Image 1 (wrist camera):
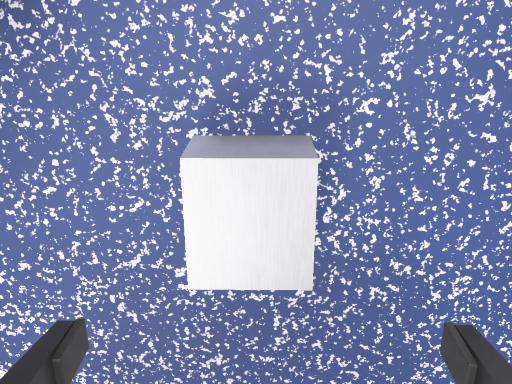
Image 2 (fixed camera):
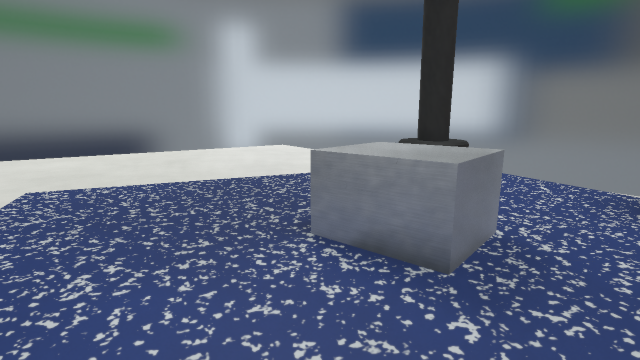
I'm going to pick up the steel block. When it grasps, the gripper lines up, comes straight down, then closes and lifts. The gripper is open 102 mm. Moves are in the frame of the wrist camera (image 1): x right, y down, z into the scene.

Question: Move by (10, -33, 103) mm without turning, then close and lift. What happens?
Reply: It's held firmly, and lifts cleanly.

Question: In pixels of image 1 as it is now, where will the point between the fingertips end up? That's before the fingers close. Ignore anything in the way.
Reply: (278, 208)

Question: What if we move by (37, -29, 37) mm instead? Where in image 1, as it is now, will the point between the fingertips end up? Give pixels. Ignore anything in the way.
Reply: (362, 223)
